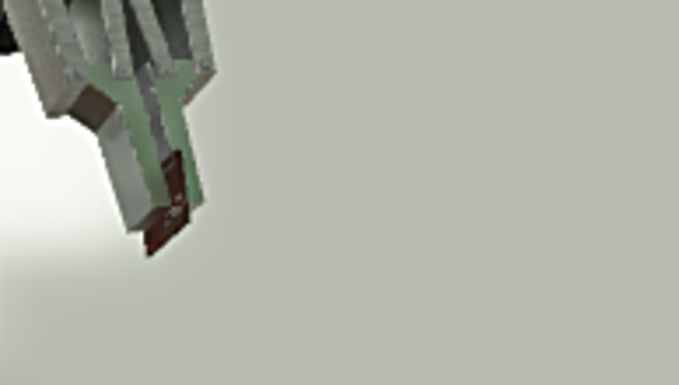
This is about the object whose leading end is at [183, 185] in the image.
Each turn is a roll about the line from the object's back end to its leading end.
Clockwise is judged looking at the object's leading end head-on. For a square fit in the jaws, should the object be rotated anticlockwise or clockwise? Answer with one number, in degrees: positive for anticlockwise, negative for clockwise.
9
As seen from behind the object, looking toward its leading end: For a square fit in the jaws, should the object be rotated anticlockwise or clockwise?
clockwise
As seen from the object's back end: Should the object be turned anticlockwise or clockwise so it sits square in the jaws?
clockwise
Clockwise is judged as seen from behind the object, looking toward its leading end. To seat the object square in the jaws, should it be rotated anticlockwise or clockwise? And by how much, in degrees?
9 degrees clockwise
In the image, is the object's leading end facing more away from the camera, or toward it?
toward
